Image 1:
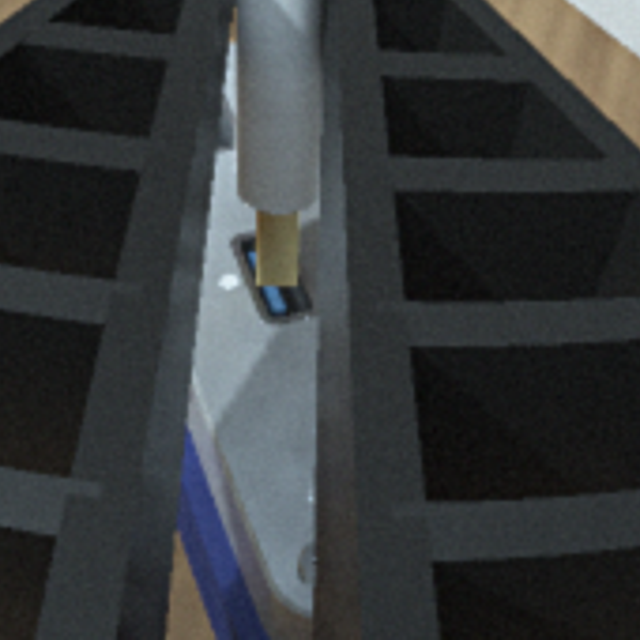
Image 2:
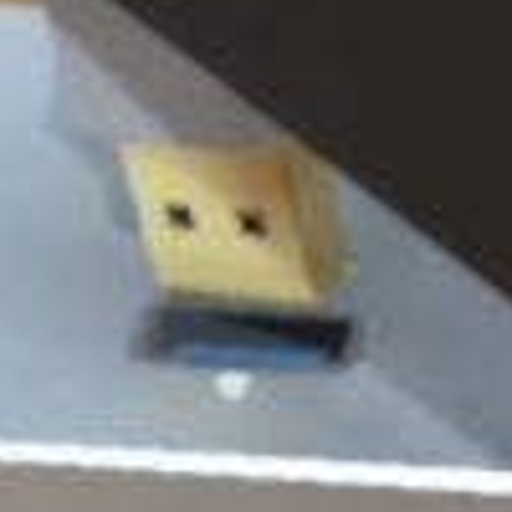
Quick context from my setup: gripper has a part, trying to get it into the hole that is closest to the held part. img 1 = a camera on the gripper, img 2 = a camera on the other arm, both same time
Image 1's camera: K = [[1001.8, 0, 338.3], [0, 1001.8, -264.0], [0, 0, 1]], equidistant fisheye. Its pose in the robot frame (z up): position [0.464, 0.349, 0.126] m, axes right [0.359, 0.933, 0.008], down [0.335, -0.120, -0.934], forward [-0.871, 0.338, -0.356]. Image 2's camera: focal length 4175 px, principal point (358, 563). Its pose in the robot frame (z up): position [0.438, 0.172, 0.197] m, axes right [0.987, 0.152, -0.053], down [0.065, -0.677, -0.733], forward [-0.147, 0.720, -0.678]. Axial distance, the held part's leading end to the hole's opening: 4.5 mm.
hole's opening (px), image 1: (274, 274)
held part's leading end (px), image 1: (278, 254)
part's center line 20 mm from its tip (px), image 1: (280, 106)
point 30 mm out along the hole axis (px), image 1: (288, 82)
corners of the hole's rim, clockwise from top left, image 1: (237, 240), (278, 232), (314, 309), (270, 319)
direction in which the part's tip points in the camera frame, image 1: [-0.03, 0.99, 0.15]
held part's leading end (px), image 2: (256, 278)
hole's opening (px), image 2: (248, 337)
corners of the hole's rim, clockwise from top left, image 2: (157, 307), (355, 318), (342, 367), (141, 355)
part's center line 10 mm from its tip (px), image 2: (217, 141)
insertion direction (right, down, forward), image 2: [0.04, 0.78, 0.62]
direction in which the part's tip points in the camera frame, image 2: [0.22, 0.80, 0.57]
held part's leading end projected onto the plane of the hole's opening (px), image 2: (260, 337)
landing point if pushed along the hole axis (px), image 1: (277, 279)
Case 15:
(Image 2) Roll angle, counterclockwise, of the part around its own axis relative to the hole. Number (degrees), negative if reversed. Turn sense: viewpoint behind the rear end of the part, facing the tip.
-20
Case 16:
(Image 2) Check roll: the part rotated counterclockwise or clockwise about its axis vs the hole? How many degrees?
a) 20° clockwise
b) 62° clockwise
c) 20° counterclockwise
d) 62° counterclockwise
a
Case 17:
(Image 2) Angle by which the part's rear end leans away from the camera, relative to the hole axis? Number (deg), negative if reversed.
4
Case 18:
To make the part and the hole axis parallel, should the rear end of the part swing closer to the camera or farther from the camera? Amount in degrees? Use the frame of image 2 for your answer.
4° closer
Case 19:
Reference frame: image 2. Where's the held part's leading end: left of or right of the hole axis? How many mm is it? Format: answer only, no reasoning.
1 mm right
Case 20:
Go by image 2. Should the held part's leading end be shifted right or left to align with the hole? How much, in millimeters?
1 mm left
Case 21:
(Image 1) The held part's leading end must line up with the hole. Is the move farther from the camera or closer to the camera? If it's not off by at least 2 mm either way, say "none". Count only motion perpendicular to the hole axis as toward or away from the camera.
none
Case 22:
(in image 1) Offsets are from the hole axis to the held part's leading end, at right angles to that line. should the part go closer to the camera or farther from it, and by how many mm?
farther from the camera, 1 mm
